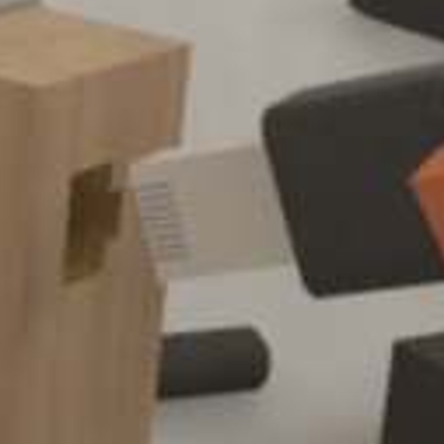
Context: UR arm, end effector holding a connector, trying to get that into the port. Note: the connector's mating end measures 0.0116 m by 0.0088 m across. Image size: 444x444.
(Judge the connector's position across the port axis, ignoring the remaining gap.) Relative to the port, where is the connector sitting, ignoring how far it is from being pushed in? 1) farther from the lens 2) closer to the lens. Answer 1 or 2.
2
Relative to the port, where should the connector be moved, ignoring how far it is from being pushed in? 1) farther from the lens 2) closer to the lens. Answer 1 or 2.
1
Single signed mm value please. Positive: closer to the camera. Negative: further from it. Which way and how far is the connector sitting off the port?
1
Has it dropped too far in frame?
No
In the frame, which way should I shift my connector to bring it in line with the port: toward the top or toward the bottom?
bottom
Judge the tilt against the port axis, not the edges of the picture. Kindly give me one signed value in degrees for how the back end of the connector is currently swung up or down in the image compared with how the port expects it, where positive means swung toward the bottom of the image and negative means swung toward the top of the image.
-24°
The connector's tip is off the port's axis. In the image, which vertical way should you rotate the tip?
Up
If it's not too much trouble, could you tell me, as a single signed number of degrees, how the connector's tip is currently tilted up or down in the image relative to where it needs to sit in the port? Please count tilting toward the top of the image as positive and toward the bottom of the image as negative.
-24°
